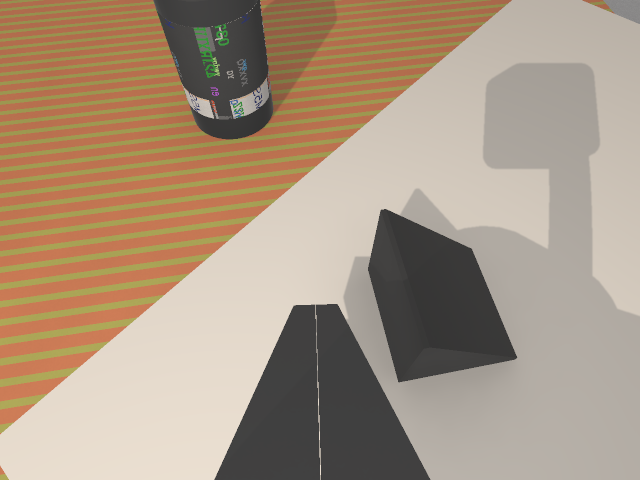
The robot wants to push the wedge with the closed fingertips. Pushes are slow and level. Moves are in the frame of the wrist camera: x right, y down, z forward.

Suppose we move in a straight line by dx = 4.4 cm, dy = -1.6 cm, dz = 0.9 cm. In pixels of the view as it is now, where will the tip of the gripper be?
[442, 271]

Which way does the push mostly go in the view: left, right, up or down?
right

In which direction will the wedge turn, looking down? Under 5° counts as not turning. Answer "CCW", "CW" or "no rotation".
no rotation

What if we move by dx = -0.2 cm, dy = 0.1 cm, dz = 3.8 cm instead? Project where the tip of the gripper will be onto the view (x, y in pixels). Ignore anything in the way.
[311, 307]

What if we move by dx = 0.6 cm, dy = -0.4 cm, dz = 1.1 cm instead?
[332, 304]
